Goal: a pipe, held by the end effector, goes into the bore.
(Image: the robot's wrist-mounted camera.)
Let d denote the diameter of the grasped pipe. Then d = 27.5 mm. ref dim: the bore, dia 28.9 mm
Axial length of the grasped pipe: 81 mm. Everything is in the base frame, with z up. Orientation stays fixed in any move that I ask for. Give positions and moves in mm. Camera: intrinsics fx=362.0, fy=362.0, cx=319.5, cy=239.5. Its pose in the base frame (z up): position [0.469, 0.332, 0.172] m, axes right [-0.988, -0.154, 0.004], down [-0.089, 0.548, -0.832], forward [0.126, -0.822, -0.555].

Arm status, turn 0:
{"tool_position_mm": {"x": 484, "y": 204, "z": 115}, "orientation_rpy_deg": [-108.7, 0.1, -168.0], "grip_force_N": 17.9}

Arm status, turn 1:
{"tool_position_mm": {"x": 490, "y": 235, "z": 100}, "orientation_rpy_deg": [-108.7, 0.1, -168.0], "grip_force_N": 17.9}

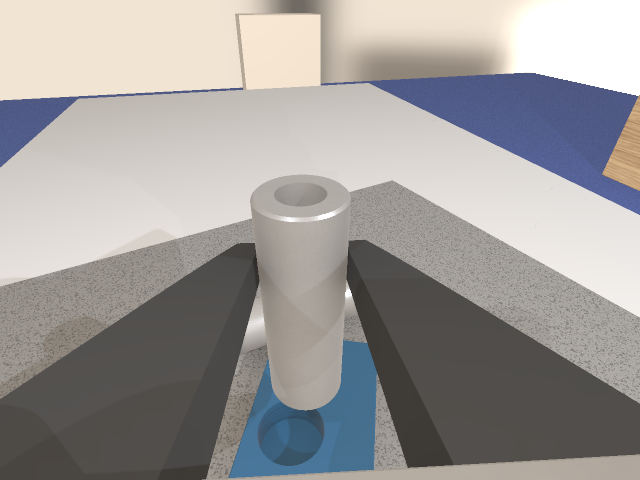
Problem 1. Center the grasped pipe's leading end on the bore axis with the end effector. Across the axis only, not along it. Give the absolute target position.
{"x": 496, "y": 241, "z": 100}

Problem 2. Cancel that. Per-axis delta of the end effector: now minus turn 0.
{"x": 6, "y": 31, "z": -15}

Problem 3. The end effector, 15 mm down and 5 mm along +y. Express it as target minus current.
{"x": 0, "y": 5, "z": -15}
